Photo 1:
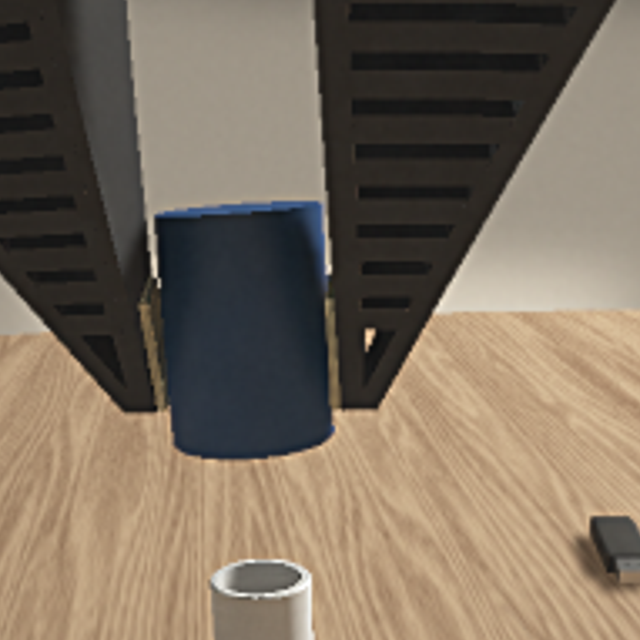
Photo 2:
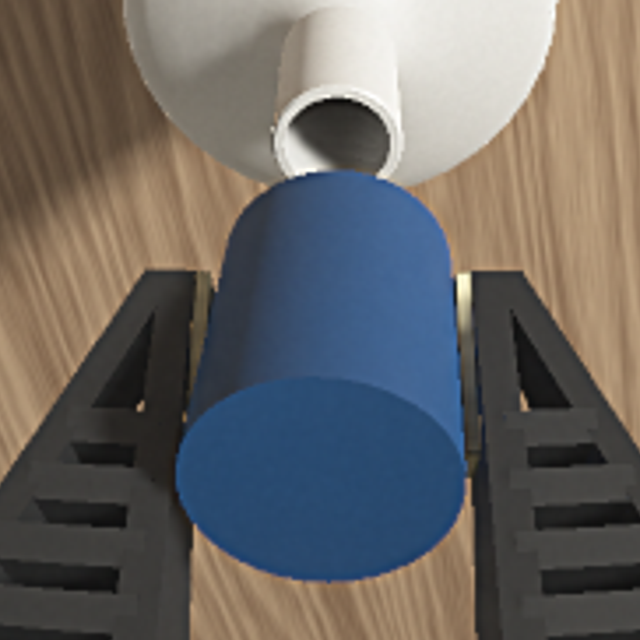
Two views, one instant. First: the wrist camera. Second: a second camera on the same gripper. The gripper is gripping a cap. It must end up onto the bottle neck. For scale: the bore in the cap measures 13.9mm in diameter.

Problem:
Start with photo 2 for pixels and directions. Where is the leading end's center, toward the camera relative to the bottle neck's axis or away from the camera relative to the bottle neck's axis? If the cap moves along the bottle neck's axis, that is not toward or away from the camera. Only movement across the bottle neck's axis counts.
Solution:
Away
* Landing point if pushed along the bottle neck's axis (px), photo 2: (339, 159)
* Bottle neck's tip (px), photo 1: (260, 577)
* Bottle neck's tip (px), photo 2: (337, 144)

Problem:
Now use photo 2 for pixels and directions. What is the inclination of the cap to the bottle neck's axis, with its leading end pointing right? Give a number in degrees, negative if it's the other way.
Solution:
2

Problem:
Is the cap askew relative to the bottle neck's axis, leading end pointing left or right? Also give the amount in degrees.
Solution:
Right, 2°
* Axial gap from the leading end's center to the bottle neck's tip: 18.0 mm
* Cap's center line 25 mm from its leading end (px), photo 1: (238, 221)
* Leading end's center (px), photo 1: (253, 438)
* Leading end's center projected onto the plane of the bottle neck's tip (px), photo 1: (260, 582)
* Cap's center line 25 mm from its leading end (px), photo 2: (321, 472)
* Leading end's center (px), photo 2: (337, 267)
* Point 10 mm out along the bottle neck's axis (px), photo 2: (336, 199)
